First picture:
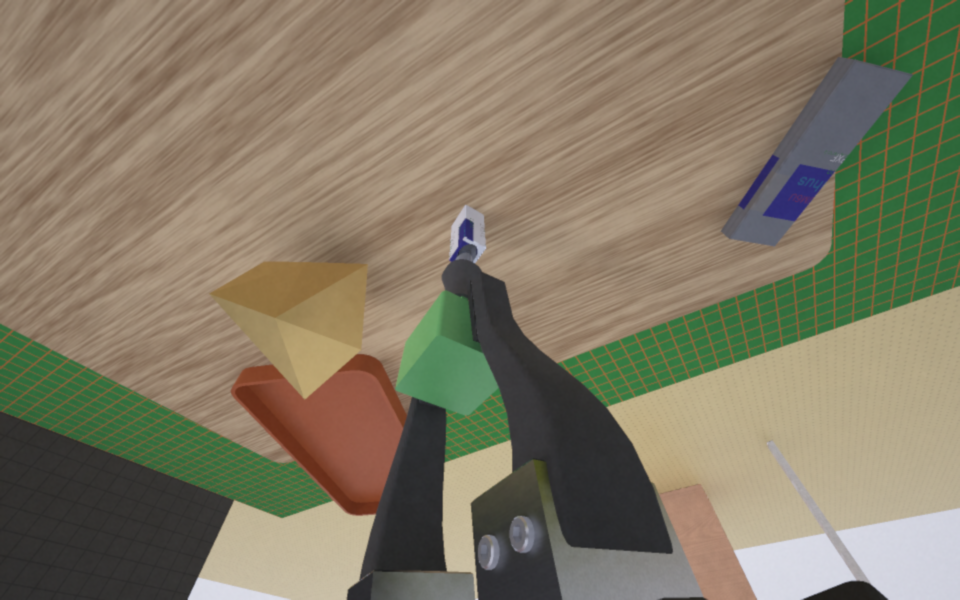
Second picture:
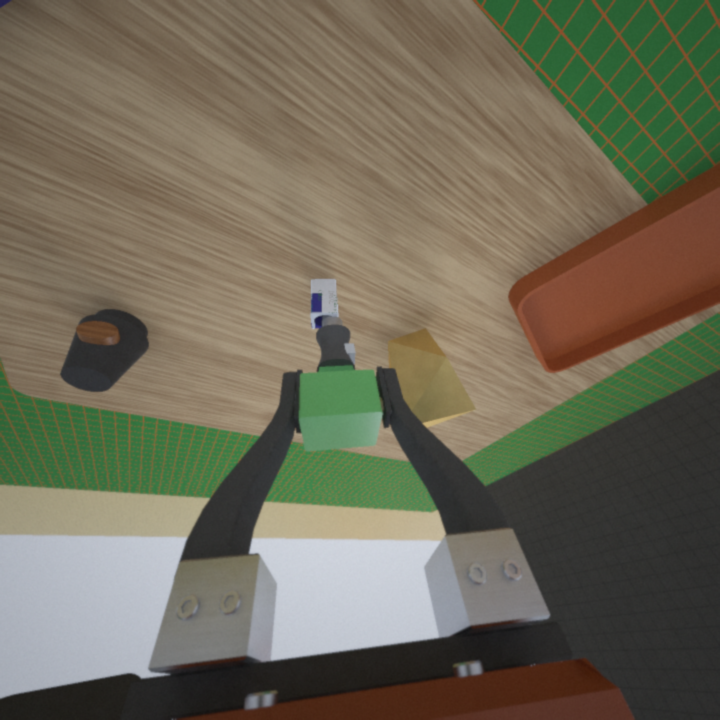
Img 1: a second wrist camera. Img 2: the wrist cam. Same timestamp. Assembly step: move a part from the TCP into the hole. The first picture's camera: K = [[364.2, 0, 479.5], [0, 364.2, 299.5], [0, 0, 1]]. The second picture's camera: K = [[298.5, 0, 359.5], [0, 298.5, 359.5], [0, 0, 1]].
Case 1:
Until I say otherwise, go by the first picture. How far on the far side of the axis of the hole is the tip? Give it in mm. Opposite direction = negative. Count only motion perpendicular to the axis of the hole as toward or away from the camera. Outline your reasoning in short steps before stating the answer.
The first picture: tip at (463, 261), hole at (467, 254)
The second picture: tip at (332, 321), hole at (324, 321)
Let g be the gap along the axis, d the offset away from the first picture's camera, and s the offset to the right in the first picture
s ≈ -1.7 mm
In the first picture it looks 2.8 mm out along the axis: 0.54 g + 0.84 d + 0.01 s = 2.8
In the second picture it looks 0.0 mm out along the axis: 0.64 g - 0.39 d - 0.66 s = 0.0
Solving: g = 0.2 mm, d = 3.2 mm
Answer: 3.2

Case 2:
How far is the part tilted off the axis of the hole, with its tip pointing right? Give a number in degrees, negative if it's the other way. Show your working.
Tip at (463, 261)
50 mm back along its center line: (456, 349)
If it were straight, that would be at (461, 349)
The difference has a component of 4.5 px left
At about 3.17 px/mm, that's 4.5 / 3.17 = 1.4 mm
Its tail end leans asin(1.4 / 50) = 2° that way, so its tip points right
Answer: 2
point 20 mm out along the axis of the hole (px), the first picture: (467, 283)
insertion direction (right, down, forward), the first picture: [-0.02, -0.64, 0.77]
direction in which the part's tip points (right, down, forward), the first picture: [0.01, -0.64, 0.77]
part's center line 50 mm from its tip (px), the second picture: (338, 405)
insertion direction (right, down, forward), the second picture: [-0.10, -0.74, 0.67]
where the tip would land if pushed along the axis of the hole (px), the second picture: (332, 320)
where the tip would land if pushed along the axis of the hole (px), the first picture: (463, 261)
